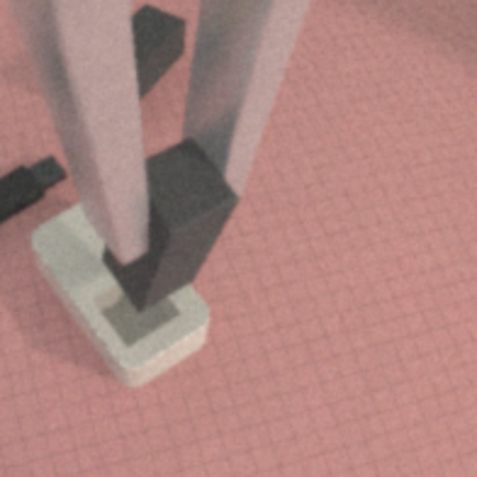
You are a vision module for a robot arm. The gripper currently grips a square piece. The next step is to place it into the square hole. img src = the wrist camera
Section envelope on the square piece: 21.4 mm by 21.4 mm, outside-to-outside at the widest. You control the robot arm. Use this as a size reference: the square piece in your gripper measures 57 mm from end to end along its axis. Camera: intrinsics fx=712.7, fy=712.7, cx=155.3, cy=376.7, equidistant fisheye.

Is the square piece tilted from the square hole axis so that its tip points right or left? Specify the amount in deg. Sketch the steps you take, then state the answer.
Tip at x=147, y=271
50 mm back along its center line: x=177, y=194
If it were straight, that would be at x=147, y=178
The difference has a component of 30.0 px right
At about 3.89 px/mm, that's 30.0 / 3.89 = 7.7 mm
Its upper end leans asin(7.7 / 50) = 9° that way, so its tip points left
So: Left, 9°

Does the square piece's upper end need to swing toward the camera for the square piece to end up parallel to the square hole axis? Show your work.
Tip at x=147, y=271
50 mm back along its center line: x=177, y=194
If it were straight, that would be at x=147, y=178
The difference has a component of 14.4 px toward the camera
At about 3.12 px/mm, that's 14.4 / 3.12 = 4.6 mm
Its upper end leans asin(4.6 / 50) = 5° that way, so its tip points away from the camera
So: No

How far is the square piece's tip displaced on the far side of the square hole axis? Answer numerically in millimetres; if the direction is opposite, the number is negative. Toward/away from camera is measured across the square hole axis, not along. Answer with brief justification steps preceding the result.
Tip at x=147, y=271, square hole at x=136, y=306
Gap along the axis ≈ 16.9 mm
Pushed straight in, it lands at x=147, y=295
Its miss has a component of 10.7 px away from the camera
Scale that way ≈ 2.63 px/mm
Offset = 10.7 / 2.63 = 4.1 mm
So: +4.1

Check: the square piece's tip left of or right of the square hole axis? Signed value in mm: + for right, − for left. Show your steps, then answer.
Tip at x=147, y=271, square hole at x=136, y=306
Gap along the axis ≈ 16.9 mm
Pushed straight in, it lands at x=147, y=295
Its miss has a component of 11.1 px right
Scale that way ≈ 2.94 px/mm
Offset = 11.1 / 2.94 = 3.8 mm
So: +3.8

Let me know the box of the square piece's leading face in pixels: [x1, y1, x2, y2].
[104, 234, 189, 311]

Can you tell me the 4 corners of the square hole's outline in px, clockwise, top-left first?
x=91, y=299, x=144, y=267, x=181, y=313, x=127, y=348

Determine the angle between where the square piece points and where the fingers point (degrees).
10°

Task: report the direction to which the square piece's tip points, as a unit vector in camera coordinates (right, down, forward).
[-0.17, 0.26, 0.95]

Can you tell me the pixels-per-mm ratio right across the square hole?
3.0

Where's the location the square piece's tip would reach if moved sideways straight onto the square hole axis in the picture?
x=135, y=283
